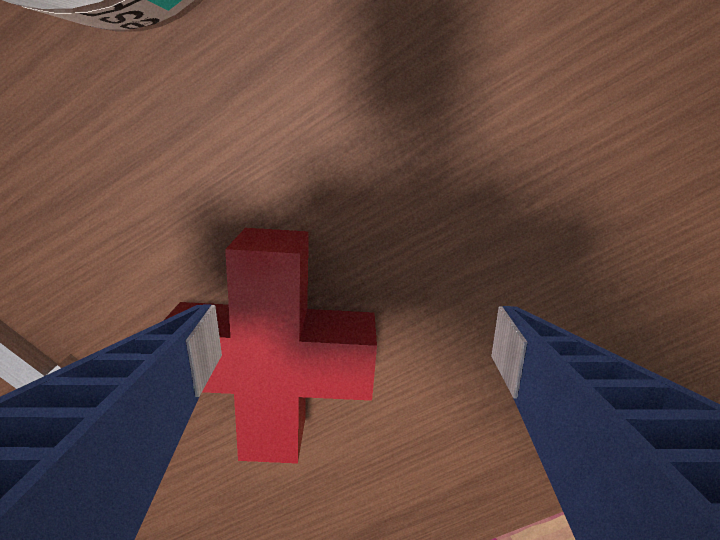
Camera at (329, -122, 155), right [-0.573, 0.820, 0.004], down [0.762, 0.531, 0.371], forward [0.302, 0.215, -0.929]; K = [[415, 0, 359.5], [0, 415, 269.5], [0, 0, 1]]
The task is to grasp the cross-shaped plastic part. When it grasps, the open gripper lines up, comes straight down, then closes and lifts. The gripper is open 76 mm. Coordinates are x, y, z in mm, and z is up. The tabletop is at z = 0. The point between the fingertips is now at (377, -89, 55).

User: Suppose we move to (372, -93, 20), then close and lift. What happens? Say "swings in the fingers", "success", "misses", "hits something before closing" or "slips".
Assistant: hits something before closing

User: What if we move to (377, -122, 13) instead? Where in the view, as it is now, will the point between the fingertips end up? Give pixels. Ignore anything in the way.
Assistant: (282, 224)

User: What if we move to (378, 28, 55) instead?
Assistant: (640, 508)
